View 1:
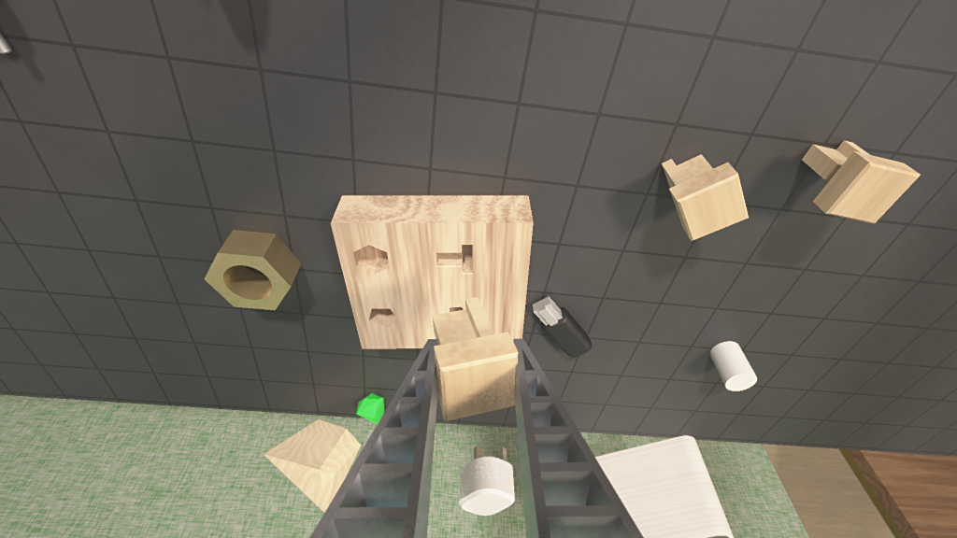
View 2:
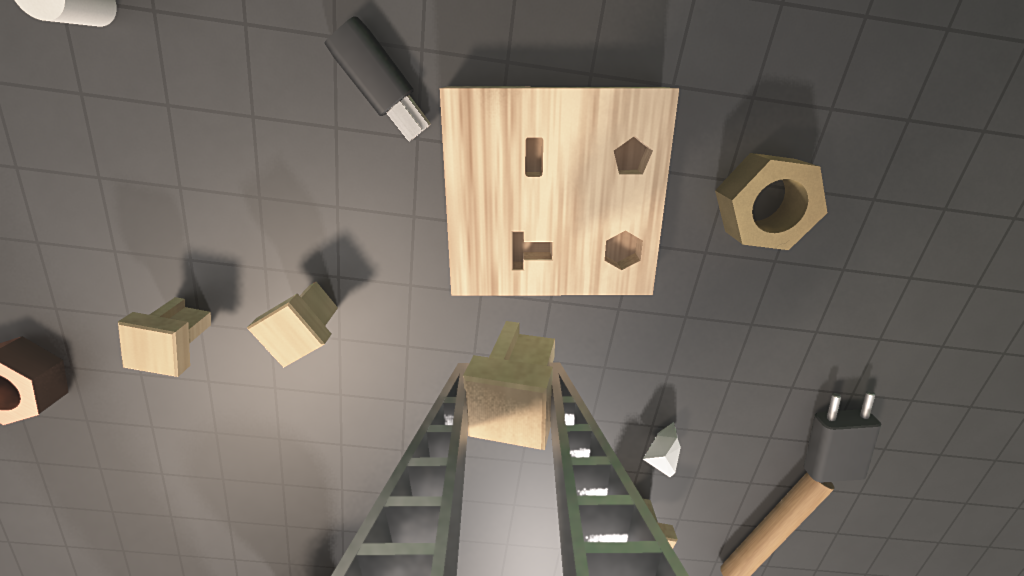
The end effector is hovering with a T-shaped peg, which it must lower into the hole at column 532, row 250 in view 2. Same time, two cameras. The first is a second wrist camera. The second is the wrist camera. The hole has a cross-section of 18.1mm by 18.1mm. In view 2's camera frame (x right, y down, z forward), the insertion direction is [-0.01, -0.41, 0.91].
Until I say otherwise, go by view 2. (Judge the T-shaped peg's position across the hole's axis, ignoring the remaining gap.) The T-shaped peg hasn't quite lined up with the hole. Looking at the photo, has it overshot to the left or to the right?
It has overshot to the left.

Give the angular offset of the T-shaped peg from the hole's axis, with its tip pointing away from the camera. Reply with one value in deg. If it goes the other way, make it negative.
-5

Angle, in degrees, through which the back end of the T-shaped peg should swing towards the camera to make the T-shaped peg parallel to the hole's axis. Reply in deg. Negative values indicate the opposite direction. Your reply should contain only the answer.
5

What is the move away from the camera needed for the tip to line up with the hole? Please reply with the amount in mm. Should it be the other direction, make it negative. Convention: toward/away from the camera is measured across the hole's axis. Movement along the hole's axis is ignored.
-15.5

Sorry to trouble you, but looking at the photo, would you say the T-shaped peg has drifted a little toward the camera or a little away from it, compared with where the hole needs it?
away
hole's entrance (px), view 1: (454, 259)
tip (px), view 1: (455, 318)
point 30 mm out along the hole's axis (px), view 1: (452, 301)
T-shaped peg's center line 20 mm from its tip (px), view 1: (467, 353)
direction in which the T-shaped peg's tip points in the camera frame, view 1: [-0.26, -0.54, 0.80]
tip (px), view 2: (530, 343)
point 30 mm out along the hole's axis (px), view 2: (535, 275)
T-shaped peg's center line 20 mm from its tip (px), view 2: (517, 378)
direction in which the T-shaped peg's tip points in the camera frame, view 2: [0.24, -0.50, 0.83]
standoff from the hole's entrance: 56.0 mm
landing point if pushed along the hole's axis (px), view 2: (525, 283)
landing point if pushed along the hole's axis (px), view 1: (459, 233)

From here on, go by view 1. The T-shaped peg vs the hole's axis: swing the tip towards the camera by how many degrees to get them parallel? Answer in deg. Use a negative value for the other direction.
8

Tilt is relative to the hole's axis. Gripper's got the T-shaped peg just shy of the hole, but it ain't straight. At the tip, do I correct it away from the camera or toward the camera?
Toward
